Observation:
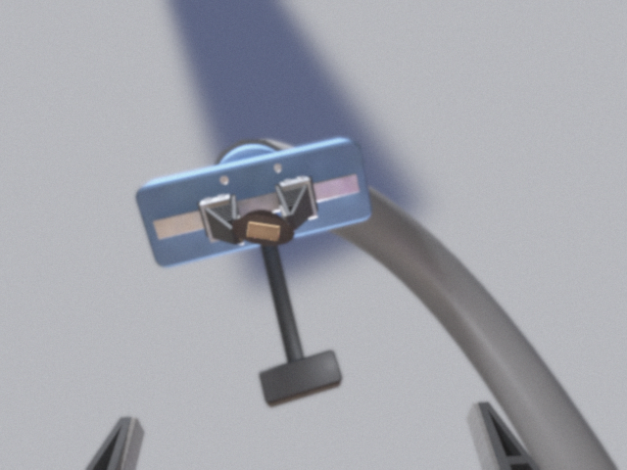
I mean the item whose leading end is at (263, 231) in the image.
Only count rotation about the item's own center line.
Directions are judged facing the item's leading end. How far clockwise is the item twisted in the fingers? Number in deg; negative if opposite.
22

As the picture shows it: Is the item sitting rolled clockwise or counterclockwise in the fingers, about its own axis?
clockwise

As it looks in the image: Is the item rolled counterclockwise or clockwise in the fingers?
clockwise
